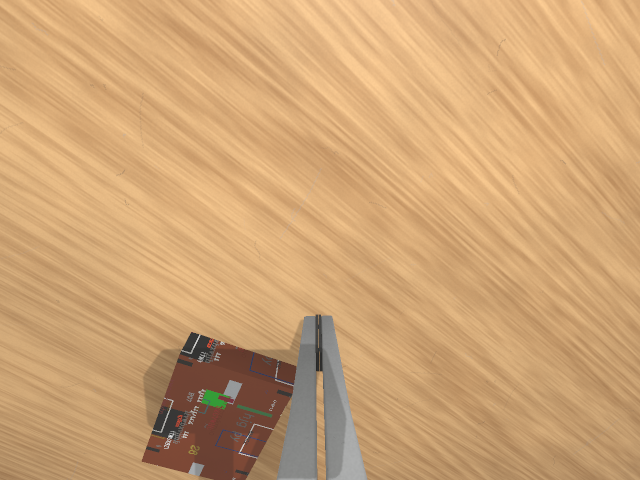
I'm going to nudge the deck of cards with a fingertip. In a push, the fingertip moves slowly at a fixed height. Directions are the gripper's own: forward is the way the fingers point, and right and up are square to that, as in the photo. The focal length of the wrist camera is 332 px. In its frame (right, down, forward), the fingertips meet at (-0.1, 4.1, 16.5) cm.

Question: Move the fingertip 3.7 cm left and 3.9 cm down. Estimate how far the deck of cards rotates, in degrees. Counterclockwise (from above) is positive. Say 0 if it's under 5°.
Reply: 0

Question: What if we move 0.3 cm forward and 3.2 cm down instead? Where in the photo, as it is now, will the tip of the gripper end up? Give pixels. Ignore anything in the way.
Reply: (319, 368)
